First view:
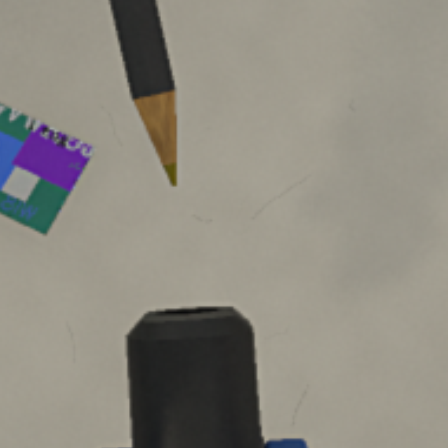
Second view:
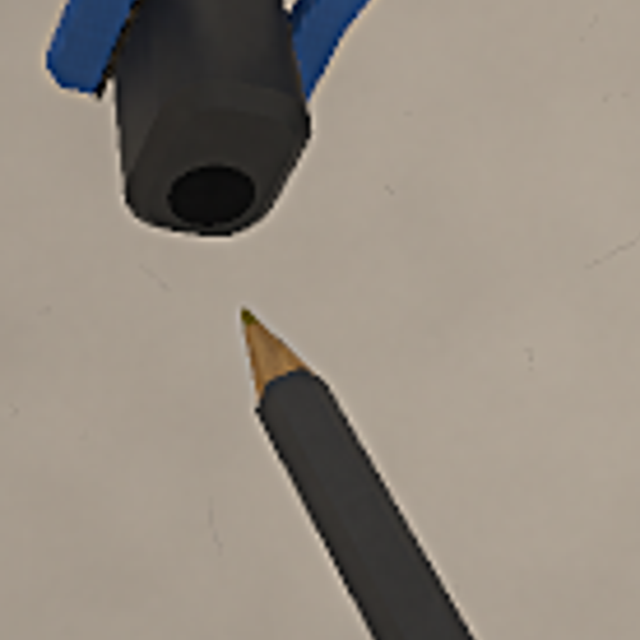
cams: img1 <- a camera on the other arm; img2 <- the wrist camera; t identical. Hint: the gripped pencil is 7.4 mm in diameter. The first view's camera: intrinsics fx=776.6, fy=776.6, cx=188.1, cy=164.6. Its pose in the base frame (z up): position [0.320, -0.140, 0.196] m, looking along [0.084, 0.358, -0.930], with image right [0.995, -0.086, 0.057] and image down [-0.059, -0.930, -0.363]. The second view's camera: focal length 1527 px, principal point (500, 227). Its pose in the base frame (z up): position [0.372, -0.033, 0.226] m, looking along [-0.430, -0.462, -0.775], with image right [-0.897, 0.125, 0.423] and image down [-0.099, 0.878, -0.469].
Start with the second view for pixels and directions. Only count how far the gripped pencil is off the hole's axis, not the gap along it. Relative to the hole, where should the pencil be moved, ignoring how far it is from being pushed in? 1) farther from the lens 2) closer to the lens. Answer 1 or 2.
1

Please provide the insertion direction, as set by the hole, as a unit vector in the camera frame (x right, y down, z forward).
[-0.23, -0.72, 0.65]

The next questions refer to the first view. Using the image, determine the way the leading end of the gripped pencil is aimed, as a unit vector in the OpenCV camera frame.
[0.21, 0.97, 0.12]

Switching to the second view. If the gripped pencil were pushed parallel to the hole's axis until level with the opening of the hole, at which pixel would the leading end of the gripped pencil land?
(223, 184)

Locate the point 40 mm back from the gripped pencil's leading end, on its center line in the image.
(401, 597)

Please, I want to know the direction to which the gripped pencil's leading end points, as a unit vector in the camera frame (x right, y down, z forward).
[-0.45, -0.57, 0.69]

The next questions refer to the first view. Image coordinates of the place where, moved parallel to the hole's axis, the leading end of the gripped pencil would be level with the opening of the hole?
(183, 312)

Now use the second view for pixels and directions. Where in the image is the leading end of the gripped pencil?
(243, 310)

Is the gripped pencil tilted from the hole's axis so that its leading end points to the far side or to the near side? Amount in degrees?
far side, 8°

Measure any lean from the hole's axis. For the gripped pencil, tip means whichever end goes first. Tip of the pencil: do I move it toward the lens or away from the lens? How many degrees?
Toward the lens, 8°

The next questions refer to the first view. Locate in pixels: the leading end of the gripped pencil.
(174, 185)

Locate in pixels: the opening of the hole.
(187, 311)

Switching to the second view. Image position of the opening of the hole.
(212, 196)

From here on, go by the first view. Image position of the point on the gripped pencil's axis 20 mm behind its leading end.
(144, 50)

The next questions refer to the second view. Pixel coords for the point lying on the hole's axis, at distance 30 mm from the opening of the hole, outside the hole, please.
(245, 412)
